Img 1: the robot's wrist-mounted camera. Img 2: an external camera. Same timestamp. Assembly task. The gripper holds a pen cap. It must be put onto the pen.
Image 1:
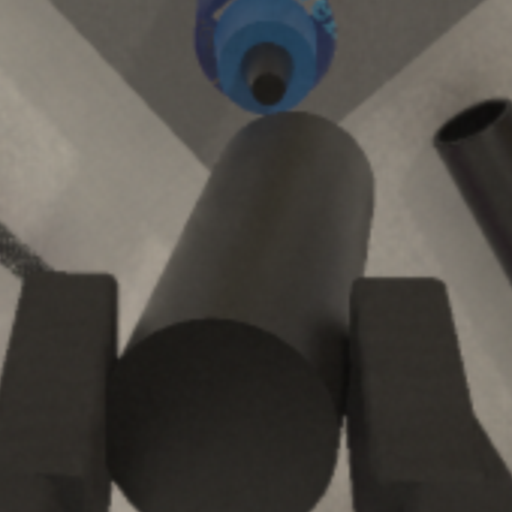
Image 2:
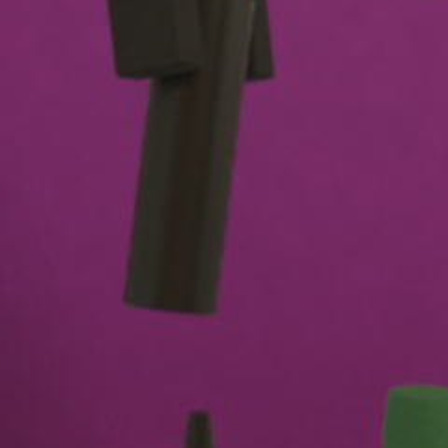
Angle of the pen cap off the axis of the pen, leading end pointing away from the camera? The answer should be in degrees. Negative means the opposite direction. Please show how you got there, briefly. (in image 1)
Leading end at [294, 189]
50 mm back along its center line: [222, 417]
If it were straight, that would be at [320, 452]
The difference has a component of 39.1 px nearer to the camera
At about 14.05 px/mm, that's 39.1 / 14.05 = 2.8 mm
Its tail end leans asin(2.8 / 50) = 3° that way, so its leading end points further from the camera
Answer: 3
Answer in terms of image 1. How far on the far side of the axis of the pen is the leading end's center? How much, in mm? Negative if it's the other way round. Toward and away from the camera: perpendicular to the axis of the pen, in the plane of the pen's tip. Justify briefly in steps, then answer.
Image 1: leading end at [294, 189], pen at [268, 89]
Image 2: leading end at [169, 309], pen at [199, 413]
Let g be the gap along the axis, d the offset away from image 1's camera, and s the offset to the right in image 1
s ≈ 1.7 mm
In image 1 it looks 9.7 mm out along the axis: 0.28 g + 0.96 d - 0.02 s = 9.7
In image 2 it looks 17.0 mm out along the axis: 0.98 g + 0.09 d - 0.19 s = 17.0
Solving: g = 17.2 mm, d = 5.1 mm
Answer: 5.1
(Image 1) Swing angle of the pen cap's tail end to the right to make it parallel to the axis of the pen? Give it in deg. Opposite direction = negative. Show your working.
Leading end at [294, 189]
50 mm back along its center line: [222, 417]
If it were straight, that would be at [320, 452]
The difference has a component of 94.2 px to the left
At about 15.32 px/mm, that's 94.2 / 15.32 = 6.1 mm
Its tail end leans asin(6.1 / 50) = 7° that way, so its leading end points to the right
Answer: 7
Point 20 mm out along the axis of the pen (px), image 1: [272, 150]
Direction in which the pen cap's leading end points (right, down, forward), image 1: [0.14, -0.16, 0.98]
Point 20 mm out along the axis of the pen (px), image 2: [201, 294]
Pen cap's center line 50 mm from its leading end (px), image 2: [205, 10]
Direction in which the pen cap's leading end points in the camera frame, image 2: [-0.12, 0.99, 0.01]
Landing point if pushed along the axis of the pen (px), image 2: [168, 411]
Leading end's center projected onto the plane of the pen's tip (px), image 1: [288, 133]
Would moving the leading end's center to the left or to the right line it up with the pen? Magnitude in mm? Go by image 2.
Right, 5.2 mm
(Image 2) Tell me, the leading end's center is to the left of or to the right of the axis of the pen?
Left
